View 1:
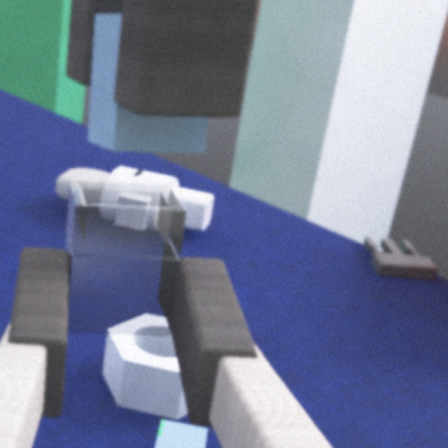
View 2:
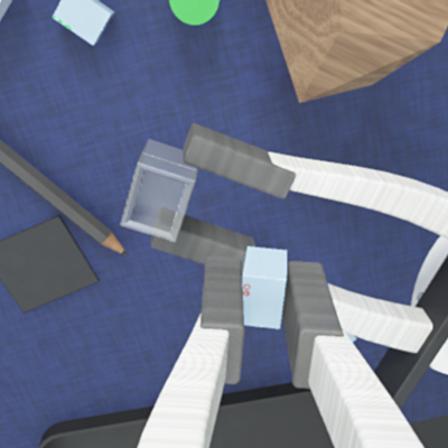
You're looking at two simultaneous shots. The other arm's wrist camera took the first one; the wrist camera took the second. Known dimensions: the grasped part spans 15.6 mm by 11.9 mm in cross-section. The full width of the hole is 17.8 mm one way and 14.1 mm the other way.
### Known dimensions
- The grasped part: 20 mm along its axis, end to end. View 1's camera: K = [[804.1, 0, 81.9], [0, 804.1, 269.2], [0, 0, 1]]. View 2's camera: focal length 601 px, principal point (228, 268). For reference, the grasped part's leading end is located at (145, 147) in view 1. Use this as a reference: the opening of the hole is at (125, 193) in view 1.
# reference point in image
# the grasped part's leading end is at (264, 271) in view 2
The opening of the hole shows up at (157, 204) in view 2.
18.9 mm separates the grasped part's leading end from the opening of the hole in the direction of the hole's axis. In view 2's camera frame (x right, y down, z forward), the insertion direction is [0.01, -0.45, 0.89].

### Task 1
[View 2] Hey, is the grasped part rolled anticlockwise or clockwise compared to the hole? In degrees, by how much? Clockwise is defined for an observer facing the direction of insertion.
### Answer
anticlockwise, 15°

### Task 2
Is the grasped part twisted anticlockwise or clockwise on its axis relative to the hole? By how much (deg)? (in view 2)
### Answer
anticlockwise, 15°

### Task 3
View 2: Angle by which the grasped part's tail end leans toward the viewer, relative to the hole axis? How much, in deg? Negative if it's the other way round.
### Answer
1

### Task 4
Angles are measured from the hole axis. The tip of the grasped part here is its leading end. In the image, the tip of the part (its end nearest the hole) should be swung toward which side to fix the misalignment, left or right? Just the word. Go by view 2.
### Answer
left

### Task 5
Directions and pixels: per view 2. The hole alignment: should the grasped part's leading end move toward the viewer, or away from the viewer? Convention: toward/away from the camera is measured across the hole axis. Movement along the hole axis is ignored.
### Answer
toward

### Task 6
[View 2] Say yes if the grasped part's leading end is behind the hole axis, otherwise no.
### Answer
yes
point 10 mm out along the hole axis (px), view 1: (129, 148)
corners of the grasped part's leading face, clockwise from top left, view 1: (87, 141), (172, 142), (204, 153), (113, 152)
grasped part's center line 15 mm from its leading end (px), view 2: (262, 294)
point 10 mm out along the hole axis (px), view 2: (153, 215)
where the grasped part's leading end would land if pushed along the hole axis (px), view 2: (262, 245)
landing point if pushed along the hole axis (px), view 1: (134, 255)

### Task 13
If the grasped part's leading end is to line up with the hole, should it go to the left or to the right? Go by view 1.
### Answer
left

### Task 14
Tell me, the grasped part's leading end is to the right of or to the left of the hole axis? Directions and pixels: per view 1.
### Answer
right
